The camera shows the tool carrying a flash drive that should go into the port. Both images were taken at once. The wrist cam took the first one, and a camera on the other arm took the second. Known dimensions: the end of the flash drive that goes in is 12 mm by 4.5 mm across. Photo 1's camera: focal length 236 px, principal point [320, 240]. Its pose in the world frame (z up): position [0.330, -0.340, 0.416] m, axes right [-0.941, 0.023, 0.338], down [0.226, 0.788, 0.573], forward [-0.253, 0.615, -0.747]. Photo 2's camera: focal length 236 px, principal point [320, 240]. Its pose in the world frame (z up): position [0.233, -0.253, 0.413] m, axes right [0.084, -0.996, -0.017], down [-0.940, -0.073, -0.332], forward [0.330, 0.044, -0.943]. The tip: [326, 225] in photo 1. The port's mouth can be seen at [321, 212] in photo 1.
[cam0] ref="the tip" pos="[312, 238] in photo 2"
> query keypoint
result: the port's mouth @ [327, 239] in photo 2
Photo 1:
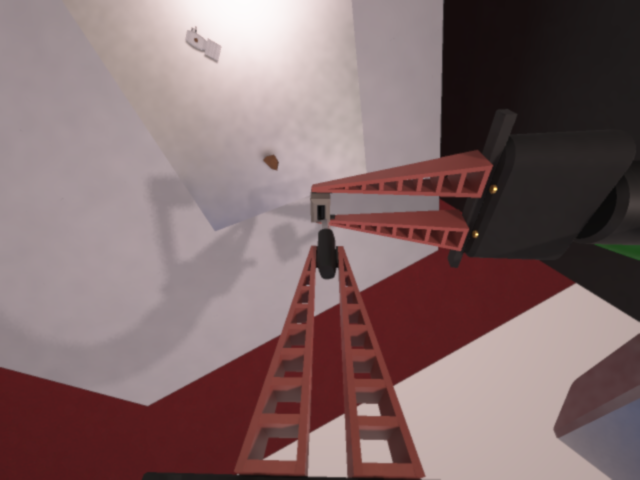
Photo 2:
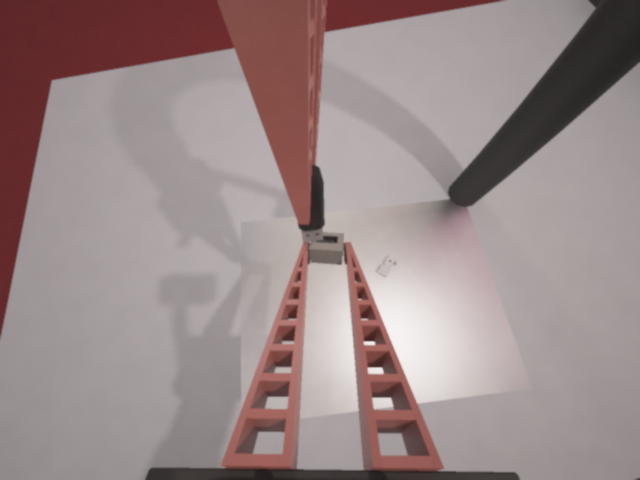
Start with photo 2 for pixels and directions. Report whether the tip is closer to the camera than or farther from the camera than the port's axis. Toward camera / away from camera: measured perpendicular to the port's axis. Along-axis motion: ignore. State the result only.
closer
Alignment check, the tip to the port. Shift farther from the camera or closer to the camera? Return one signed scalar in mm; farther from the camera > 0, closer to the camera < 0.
2.8
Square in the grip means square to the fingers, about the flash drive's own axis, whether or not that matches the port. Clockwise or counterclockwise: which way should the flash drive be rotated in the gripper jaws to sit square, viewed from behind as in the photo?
Clockwise
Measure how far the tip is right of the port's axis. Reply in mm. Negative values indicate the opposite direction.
-8.6
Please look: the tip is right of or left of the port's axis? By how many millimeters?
8.6 mm left
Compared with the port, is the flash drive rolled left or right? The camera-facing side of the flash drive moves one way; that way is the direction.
right
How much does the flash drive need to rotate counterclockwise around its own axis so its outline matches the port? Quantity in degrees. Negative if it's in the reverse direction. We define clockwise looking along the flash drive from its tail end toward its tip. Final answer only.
-15
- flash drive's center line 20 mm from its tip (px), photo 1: [326, 244]
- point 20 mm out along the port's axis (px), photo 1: [321, 229]
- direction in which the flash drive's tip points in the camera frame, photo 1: [0.02, -0.65, 0.76]
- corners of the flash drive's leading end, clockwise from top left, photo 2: [301, 237], [322, 234], [323, 239], [302, 242]
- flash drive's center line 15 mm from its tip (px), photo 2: [310, 220]
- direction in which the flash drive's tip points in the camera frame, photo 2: [0.03, 0.65, 0.76]
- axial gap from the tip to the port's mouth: 4.6 mm
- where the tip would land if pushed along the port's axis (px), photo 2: [312, 243]
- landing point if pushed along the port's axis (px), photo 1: [326, 222]
